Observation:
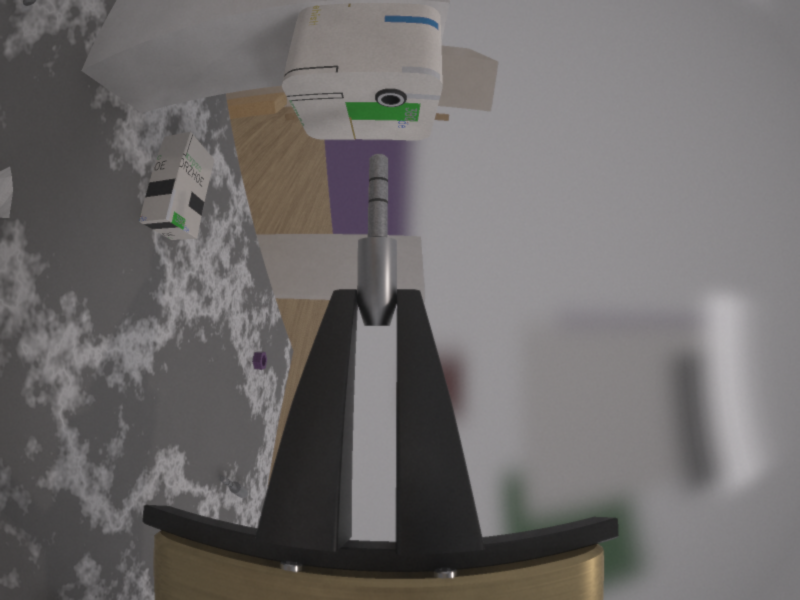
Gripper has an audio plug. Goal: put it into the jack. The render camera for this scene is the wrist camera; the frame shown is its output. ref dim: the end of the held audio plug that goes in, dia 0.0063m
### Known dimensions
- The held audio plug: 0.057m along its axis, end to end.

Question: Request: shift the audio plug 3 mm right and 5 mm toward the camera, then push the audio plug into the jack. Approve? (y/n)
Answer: No. Swing the audio plug's rear end 4° away from the camera, pivoting on its tip. Then make that move, and slide it straight in.
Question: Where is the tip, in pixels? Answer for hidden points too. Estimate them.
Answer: (378, 156)
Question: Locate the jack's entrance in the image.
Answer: (390, 99)
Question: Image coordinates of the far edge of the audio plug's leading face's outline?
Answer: (378, 159)
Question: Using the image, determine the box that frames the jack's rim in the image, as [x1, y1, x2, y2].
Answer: [381, 94, 400, 104]
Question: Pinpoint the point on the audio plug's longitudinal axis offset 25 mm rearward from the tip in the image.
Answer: (377, 226)
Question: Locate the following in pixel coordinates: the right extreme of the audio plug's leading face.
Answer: (385, 156)
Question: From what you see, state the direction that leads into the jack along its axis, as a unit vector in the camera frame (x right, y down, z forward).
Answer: [0.03, -1.00, -0.03]
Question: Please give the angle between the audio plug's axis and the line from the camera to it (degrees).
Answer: 63
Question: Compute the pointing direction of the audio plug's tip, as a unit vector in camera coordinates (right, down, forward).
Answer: [0.00, -1.00, 0.04]
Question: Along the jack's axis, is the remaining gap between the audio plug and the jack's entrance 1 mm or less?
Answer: No
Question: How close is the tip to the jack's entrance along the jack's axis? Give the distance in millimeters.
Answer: 21 mm
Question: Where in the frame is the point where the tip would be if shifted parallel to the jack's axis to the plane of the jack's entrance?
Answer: (381, 106)
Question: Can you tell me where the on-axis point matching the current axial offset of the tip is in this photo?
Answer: (388, 151)
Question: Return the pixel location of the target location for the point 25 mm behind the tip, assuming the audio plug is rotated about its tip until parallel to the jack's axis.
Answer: (375, 227)
